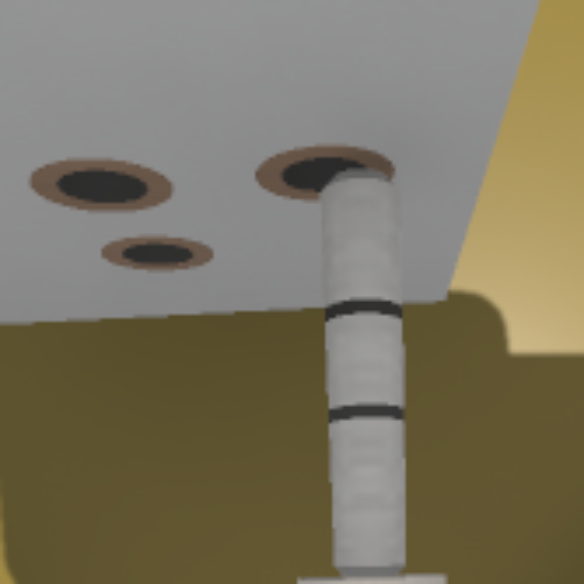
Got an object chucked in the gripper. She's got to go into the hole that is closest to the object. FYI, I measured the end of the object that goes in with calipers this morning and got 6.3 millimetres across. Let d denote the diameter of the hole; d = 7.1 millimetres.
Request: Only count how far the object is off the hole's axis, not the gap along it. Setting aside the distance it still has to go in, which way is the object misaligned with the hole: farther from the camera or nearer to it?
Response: Nearer
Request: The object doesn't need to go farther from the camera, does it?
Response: Yes, it does.
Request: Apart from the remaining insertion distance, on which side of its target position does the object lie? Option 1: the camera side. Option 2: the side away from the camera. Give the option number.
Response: 1
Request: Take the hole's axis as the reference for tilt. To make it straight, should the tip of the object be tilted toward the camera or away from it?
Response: The tip should be tilted 2° toward the camera.
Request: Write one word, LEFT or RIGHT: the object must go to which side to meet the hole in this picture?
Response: LEFT
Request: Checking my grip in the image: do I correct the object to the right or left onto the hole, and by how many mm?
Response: Left, 2.7 mm
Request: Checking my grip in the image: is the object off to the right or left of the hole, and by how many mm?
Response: Right, 2.7 mm
